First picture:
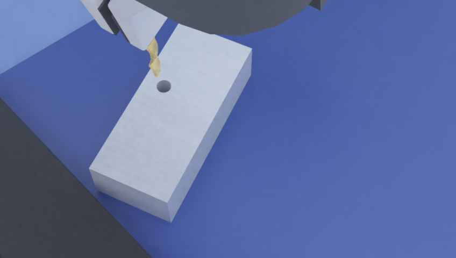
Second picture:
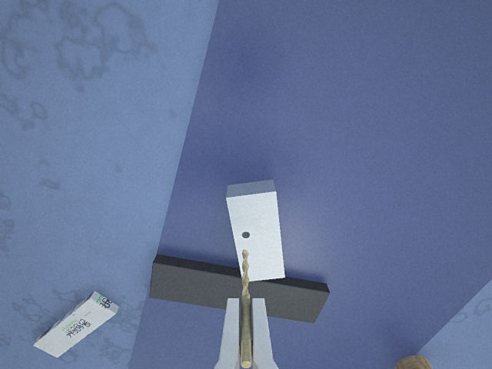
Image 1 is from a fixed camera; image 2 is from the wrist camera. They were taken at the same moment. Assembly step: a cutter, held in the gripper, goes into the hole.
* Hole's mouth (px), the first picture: (163, 86)
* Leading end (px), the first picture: (155, 72)
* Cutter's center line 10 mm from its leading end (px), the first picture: (153, 55)
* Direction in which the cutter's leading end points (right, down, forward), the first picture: [0.00, 0.49, 0.87]
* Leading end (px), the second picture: (245, 251)
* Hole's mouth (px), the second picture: (245, 235)
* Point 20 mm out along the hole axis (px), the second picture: (246, 257)
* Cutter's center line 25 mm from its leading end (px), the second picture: (245, 285)
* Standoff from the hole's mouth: 12.0 mm
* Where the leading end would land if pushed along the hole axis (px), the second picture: (245, 238)
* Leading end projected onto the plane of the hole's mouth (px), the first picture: (158, 91)
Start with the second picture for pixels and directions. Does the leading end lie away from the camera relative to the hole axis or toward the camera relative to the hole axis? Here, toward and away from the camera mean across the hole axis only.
Away
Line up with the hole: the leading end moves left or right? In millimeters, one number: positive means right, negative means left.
+0.2
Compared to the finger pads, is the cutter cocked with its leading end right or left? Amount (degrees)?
0.3° left
